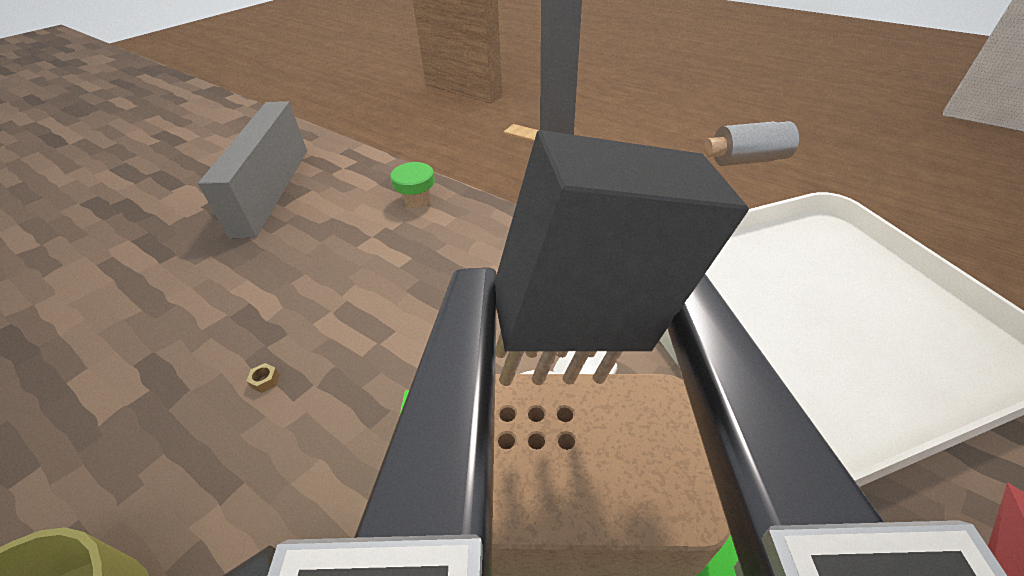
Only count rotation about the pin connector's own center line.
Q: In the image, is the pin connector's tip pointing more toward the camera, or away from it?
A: away
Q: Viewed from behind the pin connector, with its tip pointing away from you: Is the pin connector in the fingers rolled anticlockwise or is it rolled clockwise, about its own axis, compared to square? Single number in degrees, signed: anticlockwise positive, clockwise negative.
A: 10
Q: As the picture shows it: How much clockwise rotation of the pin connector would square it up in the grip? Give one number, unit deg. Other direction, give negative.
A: 10
